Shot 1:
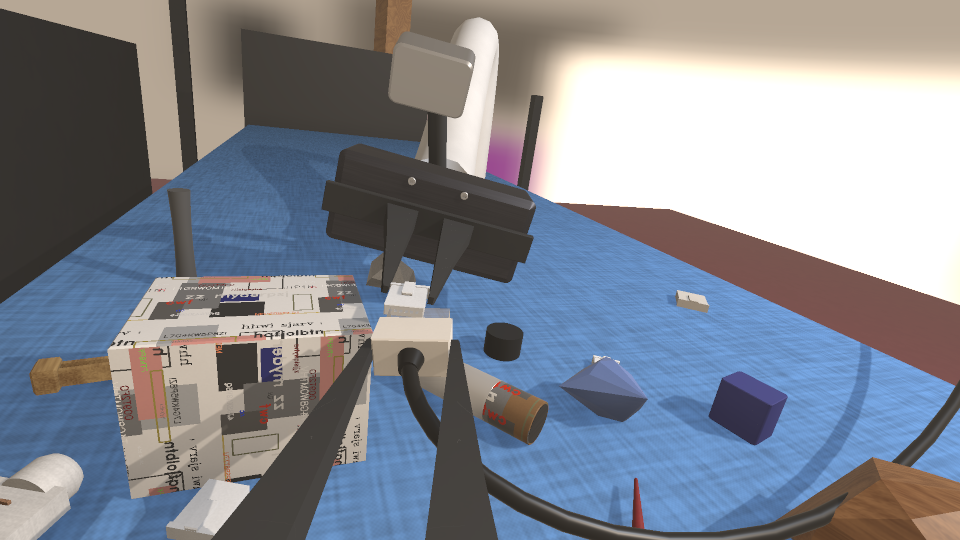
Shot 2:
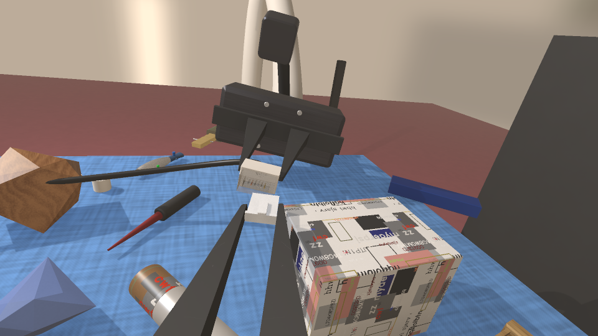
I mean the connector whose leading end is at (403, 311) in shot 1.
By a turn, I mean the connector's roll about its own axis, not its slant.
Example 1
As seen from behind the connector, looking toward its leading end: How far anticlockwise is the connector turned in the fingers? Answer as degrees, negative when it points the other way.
-9.1
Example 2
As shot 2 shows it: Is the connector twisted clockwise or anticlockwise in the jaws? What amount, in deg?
Clockwise, 9.1 degrees
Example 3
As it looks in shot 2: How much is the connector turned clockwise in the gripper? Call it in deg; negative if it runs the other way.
9.1
